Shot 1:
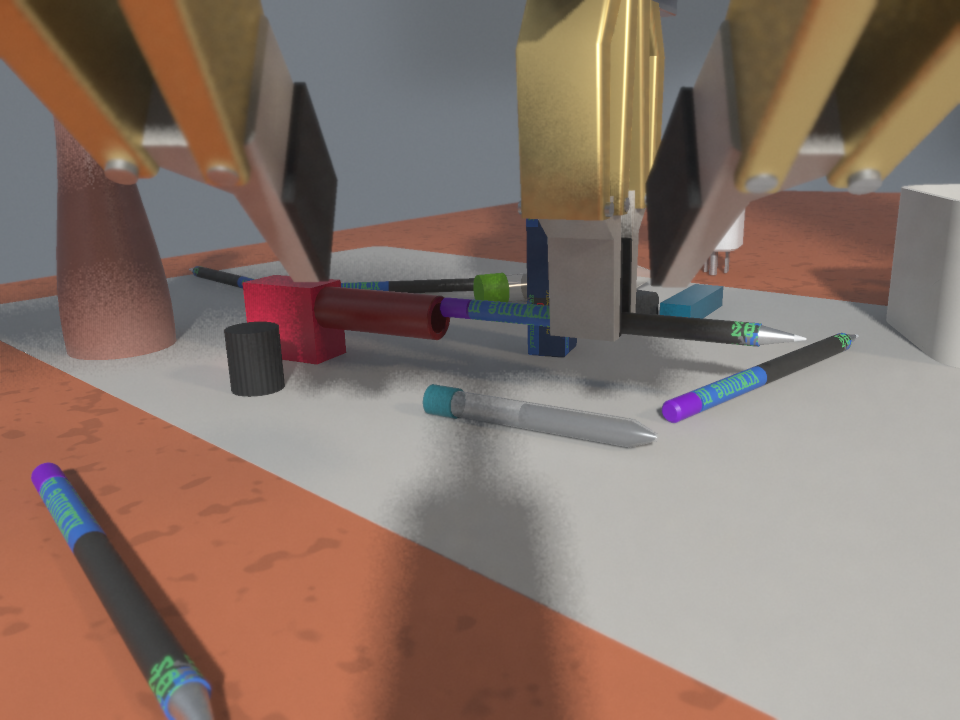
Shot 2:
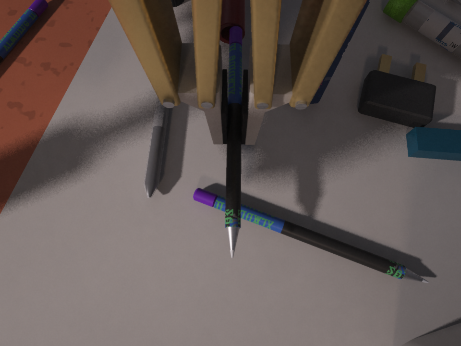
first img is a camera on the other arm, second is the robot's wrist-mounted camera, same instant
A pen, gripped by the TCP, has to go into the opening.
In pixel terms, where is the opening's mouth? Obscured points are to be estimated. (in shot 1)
(439, 318)

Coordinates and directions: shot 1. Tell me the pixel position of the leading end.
(443, 306)

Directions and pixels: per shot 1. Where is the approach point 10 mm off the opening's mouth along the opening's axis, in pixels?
(461, 320)

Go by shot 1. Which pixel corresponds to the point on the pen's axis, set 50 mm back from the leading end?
(562, 317)

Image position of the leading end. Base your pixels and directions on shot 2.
(235, 29)

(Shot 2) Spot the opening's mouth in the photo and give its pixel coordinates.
(230, 34)

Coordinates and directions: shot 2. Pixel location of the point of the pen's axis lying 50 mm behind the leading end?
(234, 102)

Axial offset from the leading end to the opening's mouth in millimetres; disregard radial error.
0.1 mm

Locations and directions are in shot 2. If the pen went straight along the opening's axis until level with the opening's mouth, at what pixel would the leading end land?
(235, 29)

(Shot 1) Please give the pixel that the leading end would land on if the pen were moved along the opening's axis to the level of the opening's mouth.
(443, 306)

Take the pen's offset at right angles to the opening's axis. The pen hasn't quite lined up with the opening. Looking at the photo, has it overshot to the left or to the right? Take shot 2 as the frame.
It has overshot to the right.

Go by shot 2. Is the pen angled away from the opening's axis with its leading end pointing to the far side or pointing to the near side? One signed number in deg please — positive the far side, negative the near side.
0.0

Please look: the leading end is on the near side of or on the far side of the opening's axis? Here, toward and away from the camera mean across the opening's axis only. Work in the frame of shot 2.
Near side

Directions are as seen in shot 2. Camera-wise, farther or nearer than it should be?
Nearer
